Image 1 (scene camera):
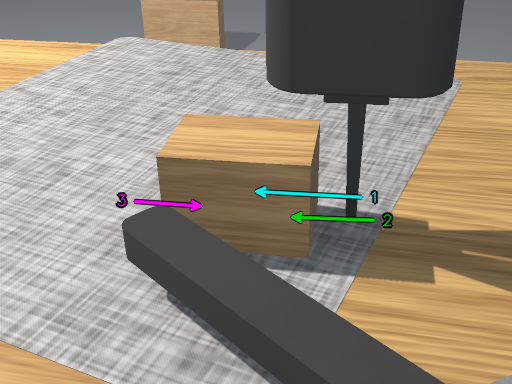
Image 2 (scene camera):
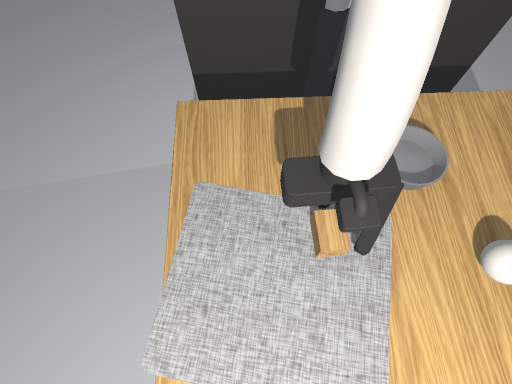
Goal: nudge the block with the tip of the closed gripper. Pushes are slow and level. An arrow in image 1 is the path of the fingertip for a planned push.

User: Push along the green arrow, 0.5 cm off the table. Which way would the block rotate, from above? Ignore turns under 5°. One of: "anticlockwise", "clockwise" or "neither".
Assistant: neither
